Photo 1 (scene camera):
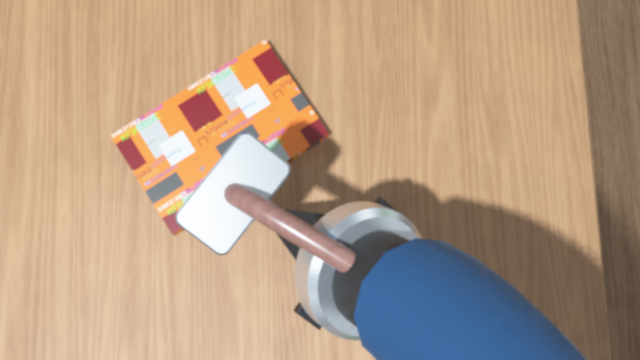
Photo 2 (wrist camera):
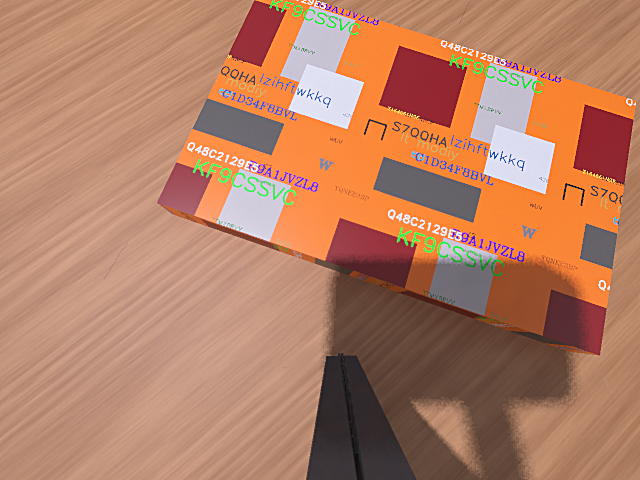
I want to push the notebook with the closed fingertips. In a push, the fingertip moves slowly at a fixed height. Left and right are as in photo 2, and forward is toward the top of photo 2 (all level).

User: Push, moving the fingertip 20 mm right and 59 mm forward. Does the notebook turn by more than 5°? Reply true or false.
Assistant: false

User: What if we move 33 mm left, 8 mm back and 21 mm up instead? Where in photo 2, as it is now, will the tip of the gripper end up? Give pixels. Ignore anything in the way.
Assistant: (213, 422)

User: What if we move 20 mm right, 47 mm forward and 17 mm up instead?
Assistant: (411, 212)

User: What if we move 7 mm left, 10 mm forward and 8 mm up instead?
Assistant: (317, 338)

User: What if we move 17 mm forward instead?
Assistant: (339, 315)
